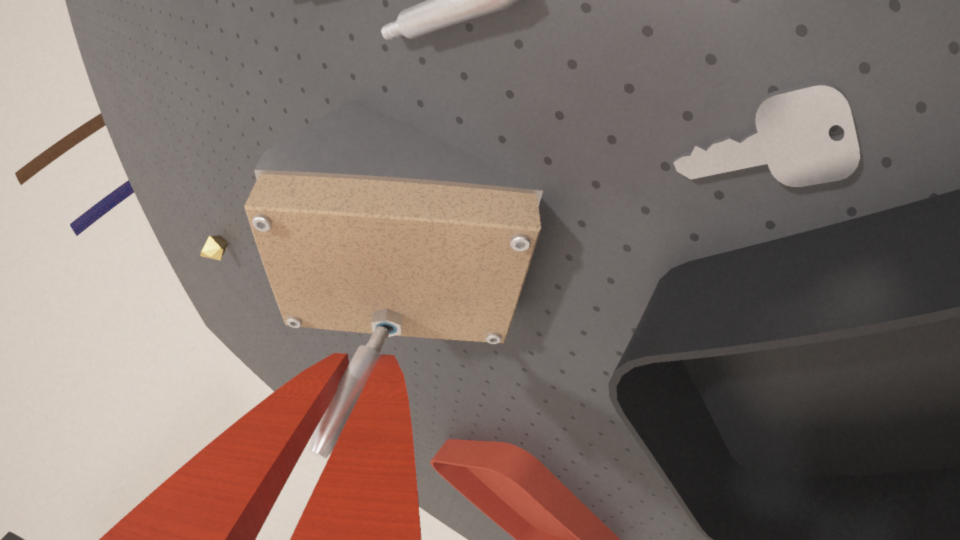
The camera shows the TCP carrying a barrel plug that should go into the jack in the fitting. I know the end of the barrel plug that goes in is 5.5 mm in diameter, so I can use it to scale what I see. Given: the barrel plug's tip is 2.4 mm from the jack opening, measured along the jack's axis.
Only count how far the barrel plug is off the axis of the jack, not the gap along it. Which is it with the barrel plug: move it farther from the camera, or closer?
Move it farther from the camera, 3.1 mm.

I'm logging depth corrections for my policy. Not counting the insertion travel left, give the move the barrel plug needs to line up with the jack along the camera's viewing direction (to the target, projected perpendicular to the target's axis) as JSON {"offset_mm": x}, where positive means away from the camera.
{"offset_mm": 3.1}

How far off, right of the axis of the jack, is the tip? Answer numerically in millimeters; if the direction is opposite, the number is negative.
-1.0

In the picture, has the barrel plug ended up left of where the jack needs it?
Yes

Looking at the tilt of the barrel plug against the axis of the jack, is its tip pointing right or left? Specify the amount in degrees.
19° right

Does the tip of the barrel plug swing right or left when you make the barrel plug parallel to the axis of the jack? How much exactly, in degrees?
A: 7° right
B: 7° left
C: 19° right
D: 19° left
D

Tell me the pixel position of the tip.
(383, 329)

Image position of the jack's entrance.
(386, 328)

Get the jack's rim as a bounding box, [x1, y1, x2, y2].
[378, 324, 393, 332]

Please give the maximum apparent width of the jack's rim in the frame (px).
15

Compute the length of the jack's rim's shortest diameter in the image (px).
8

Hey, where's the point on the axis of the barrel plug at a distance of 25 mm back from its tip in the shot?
(353, 385)

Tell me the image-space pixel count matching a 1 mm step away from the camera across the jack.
1.4

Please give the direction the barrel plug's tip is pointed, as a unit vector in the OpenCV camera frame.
[0.33, -0.72, 0.61]

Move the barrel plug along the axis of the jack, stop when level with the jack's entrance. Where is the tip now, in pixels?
(384, 324)

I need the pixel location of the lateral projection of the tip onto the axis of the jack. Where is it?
(385, 334)
